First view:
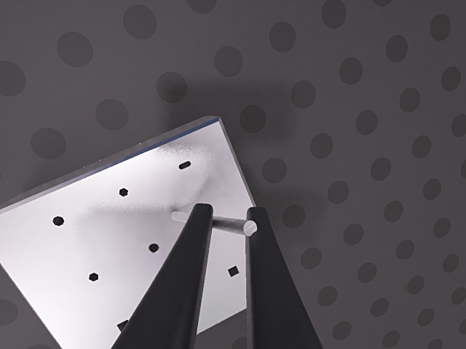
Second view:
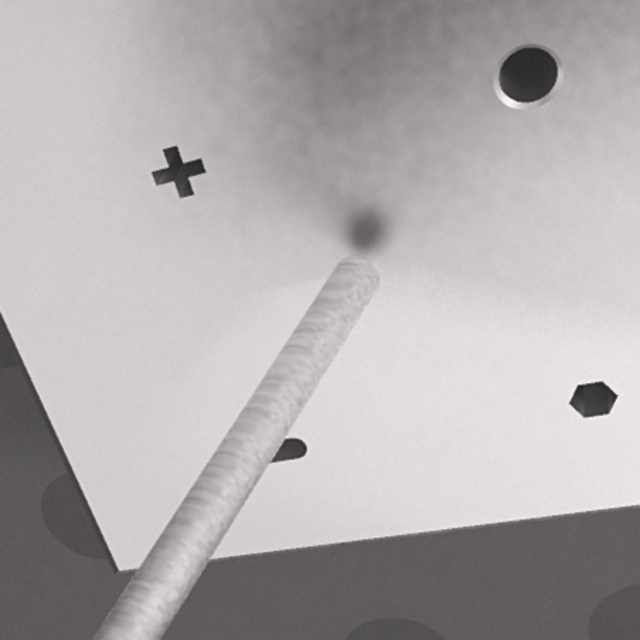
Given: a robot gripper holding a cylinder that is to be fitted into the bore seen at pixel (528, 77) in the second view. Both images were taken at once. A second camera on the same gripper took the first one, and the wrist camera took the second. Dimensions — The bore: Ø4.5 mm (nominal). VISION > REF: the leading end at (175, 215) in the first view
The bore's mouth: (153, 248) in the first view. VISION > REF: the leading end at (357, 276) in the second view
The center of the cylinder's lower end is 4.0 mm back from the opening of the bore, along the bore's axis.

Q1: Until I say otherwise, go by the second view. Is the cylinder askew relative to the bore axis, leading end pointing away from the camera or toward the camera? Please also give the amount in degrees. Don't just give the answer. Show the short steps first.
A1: Leading end at (357, 276)
30 mm back along its center line: (200, 523)
If it were straight, that would be at (310, 478)
The difference has a component of 77.6 px away from the camera
At about 10.67 px/mm, that's 77.6 / 10.67 = 7.3 mm
Its rear end leans asin(7.3 / 30) = 14° that way, so its leading end points toward the camera
So: toward, 14°
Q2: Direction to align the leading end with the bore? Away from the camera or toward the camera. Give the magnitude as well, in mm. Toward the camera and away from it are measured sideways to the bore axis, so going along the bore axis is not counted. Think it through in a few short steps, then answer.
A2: The second view: leading end at (357, 276), bore at (528, 77)
The first view: leading end at (175, 215), bore at (153, 248)
Let g be the gap along the axis, d the offset away from the second view's camera, and s the offset to the right in the second view
s ≈ -11.1 mm
In the second view it looks 15.7 mm out along the axis: 0.35 g + 0.93 d + 0.13 s = 15.7
In the first view it looks -14.8 mm out along the axis: 0.43 g - 0.9 d + 0.12 s = -14.8
Solving: g = 4.1 mm, d = 16.9 mm
So: toward, 16.9 mm
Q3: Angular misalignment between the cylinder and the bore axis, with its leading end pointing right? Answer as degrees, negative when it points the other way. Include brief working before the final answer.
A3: Leading end at (357, 276)
30 mm back along its center line: (200, 523)
If it were straight, that would be at (310, 478)
The difference has a component of 110.1 px left
At about 13.64 px/mm, that's 110.1 / 13.64 = 8.1 mm
Its rear end leans asin(8.1 / 30) = 16° that way, so its leading end points right
So: 16
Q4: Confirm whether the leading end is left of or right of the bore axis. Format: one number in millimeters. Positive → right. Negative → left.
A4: -11.1
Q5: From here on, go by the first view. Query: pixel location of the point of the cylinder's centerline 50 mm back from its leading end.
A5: (222, 223)
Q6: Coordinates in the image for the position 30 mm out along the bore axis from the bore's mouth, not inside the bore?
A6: (151, 282)
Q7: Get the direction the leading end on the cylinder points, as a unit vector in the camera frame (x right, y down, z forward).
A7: [-0.47, 0.07, 0.88]
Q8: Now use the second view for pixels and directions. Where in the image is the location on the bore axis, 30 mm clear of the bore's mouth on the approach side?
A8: (520, 251)
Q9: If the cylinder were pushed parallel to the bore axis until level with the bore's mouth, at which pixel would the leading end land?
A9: (362, 254)
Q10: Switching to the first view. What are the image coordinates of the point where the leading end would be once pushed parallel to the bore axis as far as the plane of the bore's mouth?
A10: (174, 212)
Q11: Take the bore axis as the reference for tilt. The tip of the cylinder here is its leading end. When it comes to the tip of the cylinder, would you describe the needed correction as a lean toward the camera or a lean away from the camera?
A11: Toward
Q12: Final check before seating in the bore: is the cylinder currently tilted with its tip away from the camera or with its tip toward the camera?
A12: It is tilted with its tip 15° away from the camera.
